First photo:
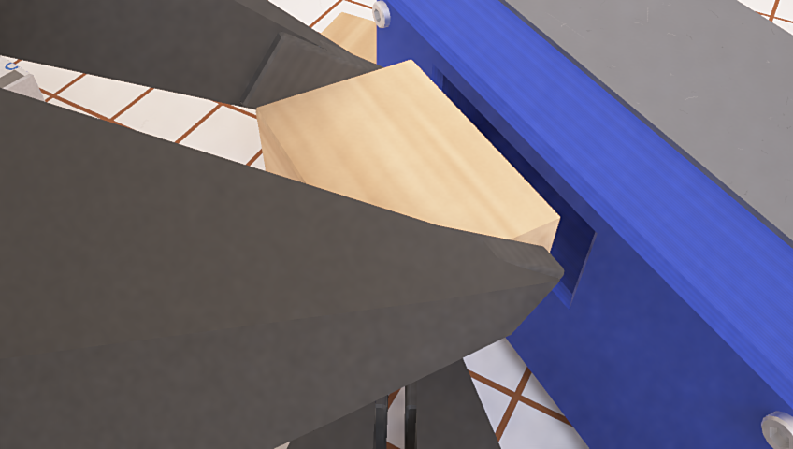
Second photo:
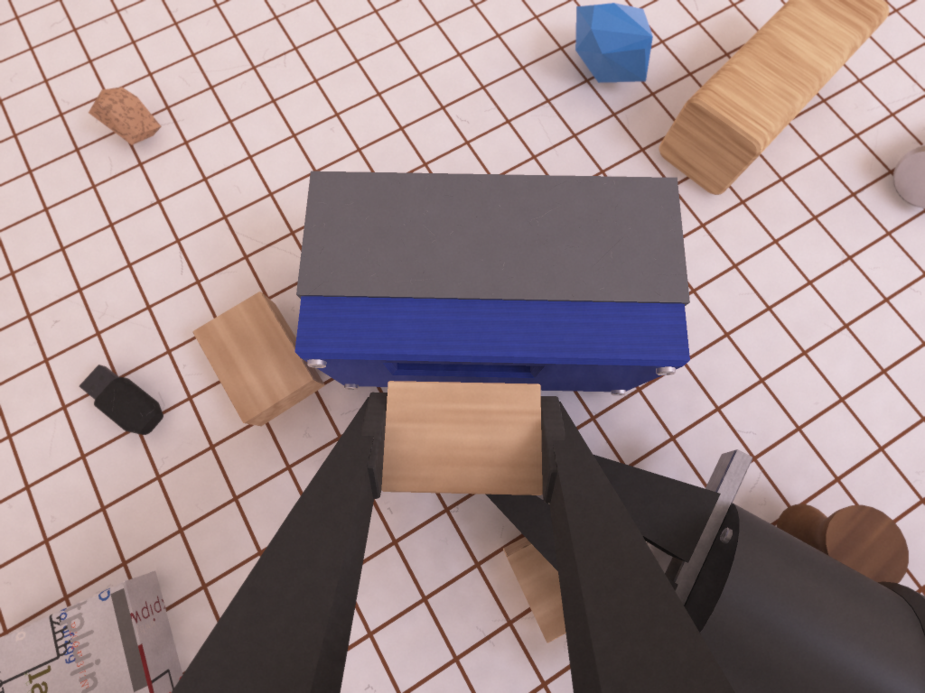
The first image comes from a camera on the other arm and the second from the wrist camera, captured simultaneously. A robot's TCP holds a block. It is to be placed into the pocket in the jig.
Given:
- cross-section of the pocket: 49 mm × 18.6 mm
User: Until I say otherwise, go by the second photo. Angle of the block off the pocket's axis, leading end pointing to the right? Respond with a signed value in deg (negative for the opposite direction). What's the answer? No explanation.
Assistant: 0
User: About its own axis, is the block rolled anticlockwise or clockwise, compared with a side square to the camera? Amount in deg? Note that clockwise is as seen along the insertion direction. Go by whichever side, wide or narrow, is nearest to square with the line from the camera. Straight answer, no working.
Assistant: 0°
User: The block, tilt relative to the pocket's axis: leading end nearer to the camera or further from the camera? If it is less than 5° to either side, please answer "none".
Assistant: none
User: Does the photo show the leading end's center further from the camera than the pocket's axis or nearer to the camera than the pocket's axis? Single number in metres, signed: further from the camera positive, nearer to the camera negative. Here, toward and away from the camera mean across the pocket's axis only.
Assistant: -0.0081
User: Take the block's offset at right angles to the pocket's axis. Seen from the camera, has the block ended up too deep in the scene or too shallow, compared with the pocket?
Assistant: Too shallow
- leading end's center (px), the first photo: (474, 163)
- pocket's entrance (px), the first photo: (497, 180)
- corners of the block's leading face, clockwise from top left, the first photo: (414, 62), (560, 216), (541, 276), (410, 123)
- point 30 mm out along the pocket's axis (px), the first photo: (362, 234)
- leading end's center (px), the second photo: (464, 386)
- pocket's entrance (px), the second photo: (463, 370)
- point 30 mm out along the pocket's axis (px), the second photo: (461, 460)
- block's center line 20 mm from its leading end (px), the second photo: (462, 449)
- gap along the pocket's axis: 0.0067 m
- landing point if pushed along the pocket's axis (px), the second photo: (464, 366)
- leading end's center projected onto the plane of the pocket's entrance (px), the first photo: (504, 151)
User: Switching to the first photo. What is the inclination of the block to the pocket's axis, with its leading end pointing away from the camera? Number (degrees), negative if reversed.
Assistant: 0
